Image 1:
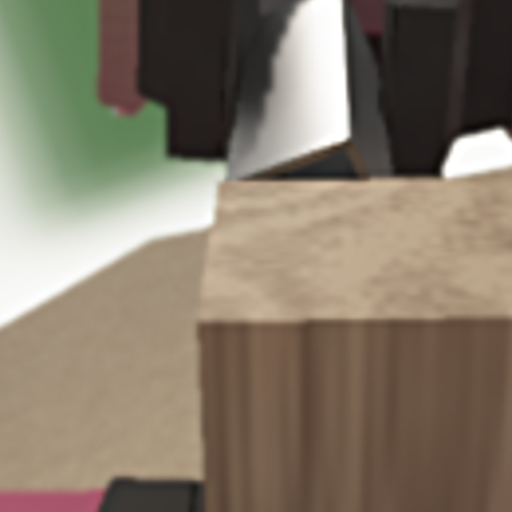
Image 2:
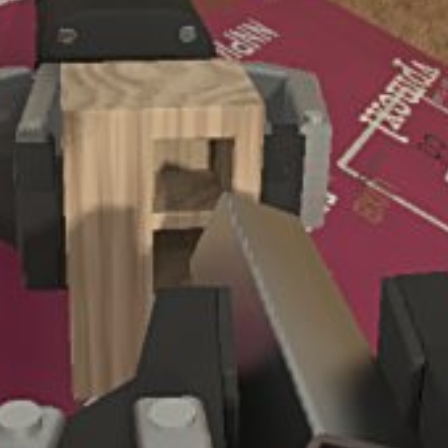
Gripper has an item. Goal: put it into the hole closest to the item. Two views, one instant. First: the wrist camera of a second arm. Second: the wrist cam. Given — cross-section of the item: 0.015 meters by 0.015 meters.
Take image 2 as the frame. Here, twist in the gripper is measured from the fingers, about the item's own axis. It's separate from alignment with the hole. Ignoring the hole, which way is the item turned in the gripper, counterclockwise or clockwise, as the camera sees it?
It's turned clockwise in the gripper.
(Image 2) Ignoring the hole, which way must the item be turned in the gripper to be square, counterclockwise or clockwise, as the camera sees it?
It must be turned counterclockwise in the gripper.
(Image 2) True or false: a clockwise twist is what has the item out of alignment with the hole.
True
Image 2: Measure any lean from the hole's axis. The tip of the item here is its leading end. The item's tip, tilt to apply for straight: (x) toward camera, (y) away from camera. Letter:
x
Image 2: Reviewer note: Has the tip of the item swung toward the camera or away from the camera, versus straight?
The tip has swung 3° away from the camera.
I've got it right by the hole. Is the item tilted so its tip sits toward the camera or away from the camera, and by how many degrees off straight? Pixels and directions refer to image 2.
Tip away from the camera, 3°
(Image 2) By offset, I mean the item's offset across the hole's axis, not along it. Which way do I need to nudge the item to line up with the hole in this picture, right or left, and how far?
Left, 4.6 mm
